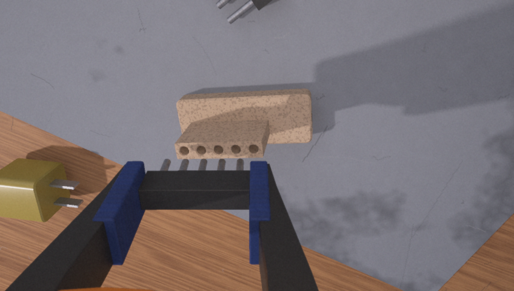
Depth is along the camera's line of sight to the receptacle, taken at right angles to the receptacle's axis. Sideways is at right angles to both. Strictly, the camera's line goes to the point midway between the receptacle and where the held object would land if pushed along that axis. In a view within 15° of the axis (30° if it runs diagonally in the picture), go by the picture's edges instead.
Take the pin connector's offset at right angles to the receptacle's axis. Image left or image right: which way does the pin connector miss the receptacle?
Image left
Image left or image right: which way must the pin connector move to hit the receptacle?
Image right
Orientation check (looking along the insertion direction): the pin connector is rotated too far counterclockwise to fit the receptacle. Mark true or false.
False
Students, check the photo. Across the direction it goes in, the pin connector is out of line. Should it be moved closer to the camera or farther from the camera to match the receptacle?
Closer
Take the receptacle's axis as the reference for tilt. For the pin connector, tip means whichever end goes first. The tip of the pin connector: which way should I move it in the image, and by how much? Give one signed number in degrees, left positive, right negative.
-8°
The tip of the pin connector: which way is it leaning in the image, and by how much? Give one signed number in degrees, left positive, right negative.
8°
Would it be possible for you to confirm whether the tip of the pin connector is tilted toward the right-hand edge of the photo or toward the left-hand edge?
It is tilted toward the left-hand edge.
